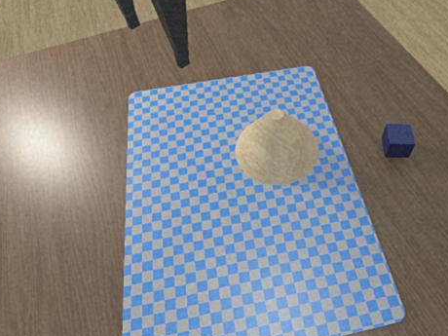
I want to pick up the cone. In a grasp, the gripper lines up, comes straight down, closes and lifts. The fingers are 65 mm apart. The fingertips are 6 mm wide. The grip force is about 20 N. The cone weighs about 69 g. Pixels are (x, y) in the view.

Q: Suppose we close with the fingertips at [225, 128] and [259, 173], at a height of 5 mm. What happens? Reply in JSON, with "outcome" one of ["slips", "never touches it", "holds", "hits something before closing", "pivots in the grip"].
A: {"outcome": "hits something before closing"}
